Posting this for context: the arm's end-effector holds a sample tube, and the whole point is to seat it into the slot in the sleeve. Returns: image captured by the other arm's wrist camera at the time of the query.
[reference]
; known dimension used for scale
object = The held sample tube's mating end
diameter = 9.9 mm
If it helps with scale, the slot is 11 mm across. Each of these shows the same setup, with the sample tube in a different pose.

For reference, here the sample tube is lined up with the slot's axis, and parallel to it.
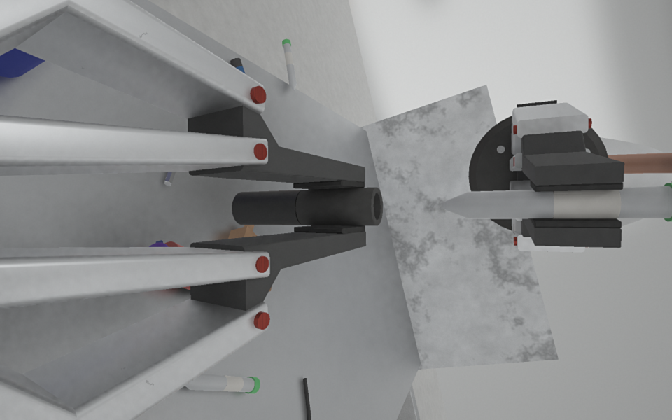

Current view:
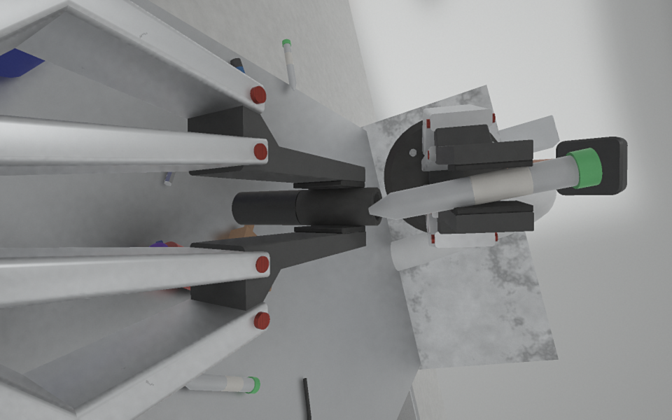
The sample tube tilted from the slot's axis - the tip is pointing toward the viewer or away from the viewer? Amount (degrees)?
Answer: 8 deg toward
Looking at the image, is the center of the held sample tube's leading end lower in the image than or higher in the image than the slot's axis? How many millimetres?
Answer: 2 mm lower
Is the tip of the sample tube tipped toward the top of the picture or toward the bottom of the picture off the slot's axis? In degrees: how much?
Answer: 11 deg down
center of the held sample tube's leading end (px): (369, 211)
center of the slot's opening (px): (377, 206)
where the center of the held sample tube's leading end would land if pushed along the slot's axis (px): (366, 211)

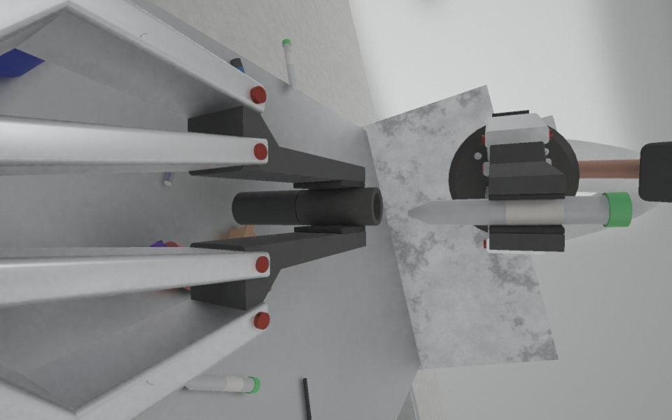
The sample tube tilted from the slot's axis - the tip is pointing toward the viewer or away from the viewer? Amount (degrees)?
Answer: 2 deg toward
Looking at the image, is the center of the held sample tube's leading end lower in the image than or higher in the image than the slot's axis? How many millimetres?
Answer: 3 mm lower
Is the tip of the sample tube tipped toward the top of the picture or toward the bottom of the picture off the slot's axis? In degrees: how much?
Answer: 1 deg down
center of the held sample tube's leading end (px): (408, 213)
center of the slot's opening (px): (377, 206)
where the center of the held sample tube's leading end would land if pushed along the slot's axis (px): (381, 213)

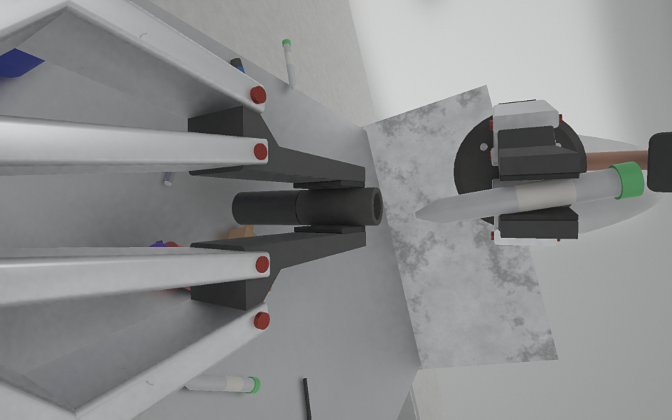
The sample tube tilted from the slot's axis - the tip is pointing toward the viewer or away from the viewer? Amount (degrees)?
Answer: 6 deg toward
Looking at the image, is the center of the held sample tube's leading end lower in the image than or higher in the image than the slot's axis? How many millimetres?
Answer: 4 mm lower
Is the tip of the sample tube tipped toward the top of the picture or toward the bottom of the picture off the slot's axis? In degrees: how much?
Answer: 9 deg down
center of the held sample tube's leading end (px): (415, 215)
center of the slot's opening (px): (377, 206)
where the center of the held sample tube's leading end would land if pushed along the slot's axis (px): (378, 215)
